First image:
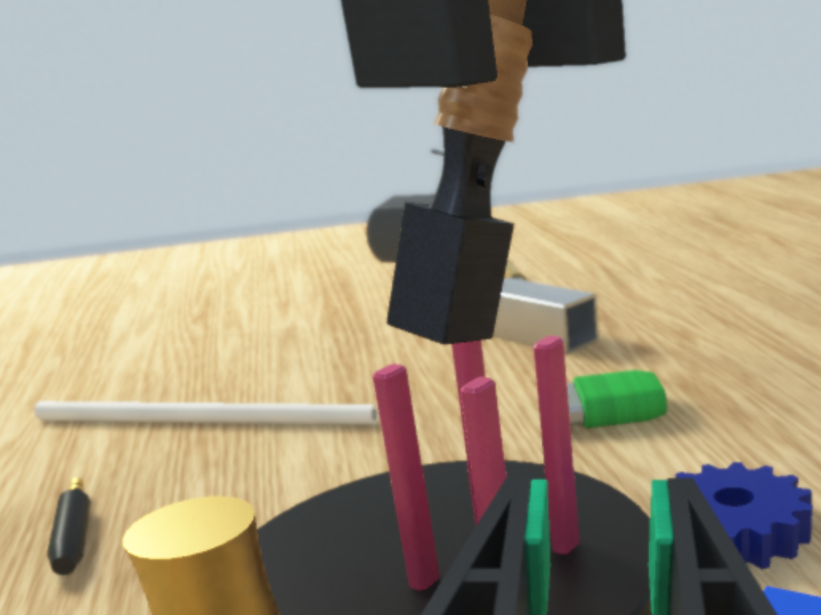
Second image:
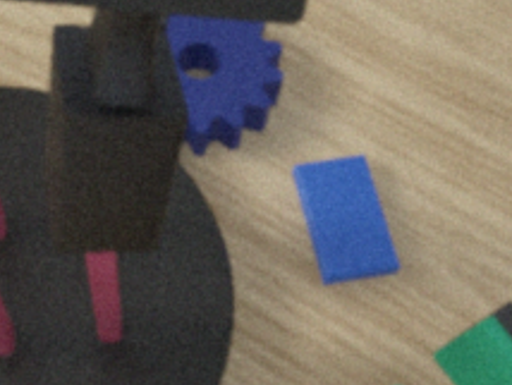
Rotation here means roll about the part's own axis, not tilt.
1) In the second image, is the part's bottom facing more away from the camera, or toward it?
Away

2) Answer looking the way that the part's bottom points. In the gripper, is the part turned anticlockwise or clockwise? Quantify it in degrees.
13° anticlockwise

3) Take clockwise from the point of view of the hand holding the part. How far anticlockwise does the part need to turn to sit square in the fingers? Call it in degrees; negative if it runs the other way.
-13
